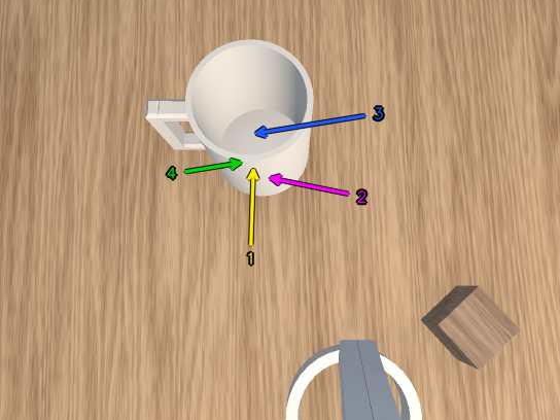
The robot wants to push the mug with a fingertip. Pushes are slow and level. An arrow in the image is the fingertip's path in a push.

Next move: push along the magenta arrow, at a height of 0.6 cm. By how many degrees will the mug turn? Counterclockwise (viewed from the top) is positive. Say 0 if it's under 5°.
-16
